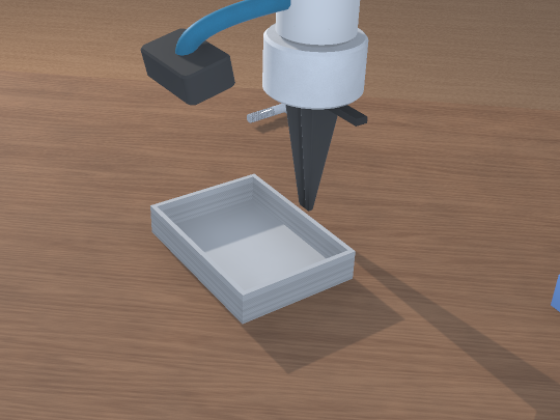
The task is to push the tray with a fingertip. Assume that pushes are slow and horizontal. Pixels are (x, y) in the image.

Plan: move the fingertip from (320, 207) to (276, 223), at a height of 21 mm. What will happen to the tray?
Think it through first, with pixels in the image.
In the image, it goes mostly left.
The center of mass is at (248, 246). Projected to the push's height, it's at (249, 232).
The push's line passes through the center of mass.
Pushing left, through the center of mass, slides it with almost no turn.
Answer: It slides along with almost no turn.
